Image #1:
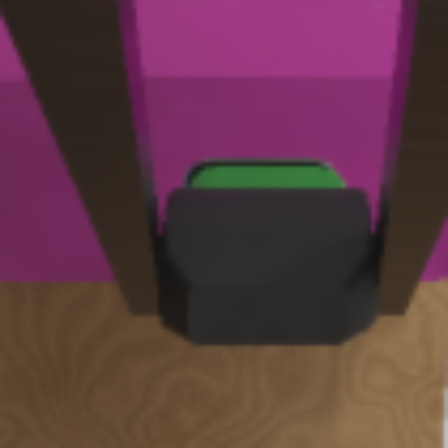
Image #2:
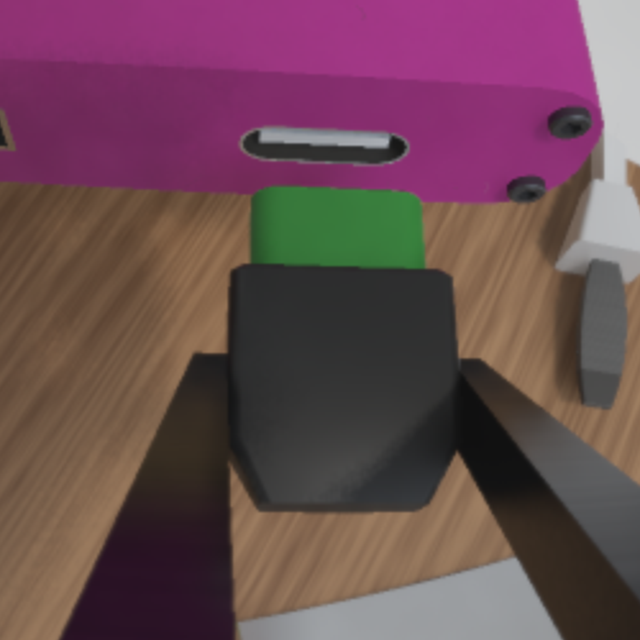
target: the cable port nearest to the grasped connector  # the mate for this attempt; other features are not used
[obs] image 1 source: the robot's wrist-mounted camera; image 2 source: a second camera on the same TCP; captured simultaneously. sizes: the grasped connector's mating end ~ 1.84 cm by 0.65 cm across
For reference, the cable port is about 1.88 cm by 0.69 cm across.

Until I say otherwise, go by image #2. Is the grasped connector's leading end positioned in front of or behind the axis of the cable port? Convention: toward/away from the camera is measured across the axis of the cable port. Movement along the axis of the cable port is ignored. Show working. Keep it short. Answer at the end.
Image #2: leading end at (336, 200), cable port at (325, 146)
Image #1: leading end at (267, 192), cable port at (261, 187)
Let g be the gap along the axis, d the offset away from image #2's camera, and s the offset to the right in image #2
s ≈ 1.1 mm
In image #2 it looks 5.9 mm out along the axis: 0.86 g + 0.5 d = 5.9
In image #1 it looks 0.6 mm out along the axis: 0.37 g + 0.92 d - 0.14 s = 0.6
Solving: g = 8.3 mm, d = -2.5 mm
Final answer: in front
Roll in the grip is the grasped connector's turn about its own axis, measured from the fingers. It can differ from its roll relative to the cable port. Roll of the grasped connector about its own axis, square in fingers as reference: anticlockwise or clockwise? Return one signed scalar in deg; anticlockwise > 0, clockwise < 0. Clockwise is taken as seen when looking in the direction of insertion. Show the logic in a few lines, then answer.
Across its leading end, its midline runs from (251, 197) to (419, 204)
Square in the fingers, that would run from (251, 197) to (419, 204)
So it's rolled about 0°
Final answer: 0
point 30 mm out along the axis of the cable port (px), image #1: (260, 292)
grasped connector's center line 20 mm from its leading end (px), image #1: (267, 263)
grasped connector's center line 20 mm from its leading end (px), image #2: (340, 381)
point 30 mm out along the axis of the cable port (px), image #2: (329, 405)
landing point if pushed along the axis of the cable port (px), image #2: (335, 134)
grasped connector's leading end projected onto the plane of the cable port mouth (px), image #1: (267, 167)
